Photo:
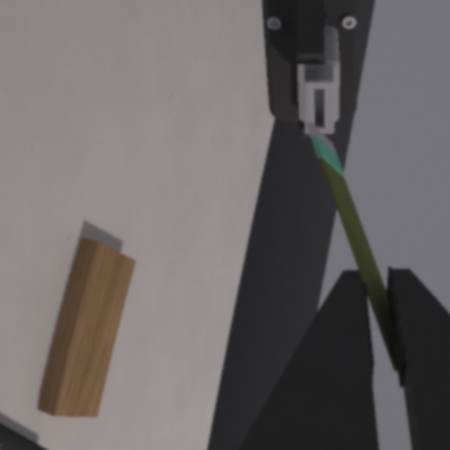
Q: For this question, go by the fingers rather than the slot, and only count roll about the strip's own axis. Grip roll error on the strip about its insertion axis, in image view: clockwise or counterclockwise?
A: counterclockwise
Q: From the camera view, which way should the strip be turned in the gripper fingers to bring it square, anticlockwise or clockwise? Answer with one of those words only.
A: clockwise
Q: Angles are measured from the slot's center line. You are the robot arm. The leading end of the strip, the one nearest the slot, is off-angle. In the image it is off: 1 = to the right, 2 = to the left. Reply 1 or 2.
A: 2
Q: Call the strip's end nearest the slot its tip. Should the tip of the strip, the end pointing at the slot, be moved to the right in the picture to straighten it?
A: Yes
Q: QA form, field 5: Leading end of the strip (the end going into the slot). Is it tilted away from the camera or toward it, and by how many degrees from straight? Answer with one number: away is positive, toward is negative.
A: -9°
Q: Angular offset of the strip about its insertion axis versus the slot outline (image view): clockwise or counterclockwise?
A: counterclockwise
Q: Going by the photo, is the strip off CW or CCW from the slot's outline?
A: It's off 31° CCW.
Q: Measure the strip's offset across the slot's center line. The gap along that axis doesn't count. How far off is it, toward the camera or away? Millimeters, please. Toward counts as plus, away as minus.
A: +2 mm
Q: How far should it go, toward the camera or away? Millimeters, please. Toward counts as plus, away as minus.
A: -2 mm
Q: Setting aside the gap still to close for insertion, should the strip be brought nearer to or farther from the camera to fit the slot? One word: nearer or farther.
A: farther
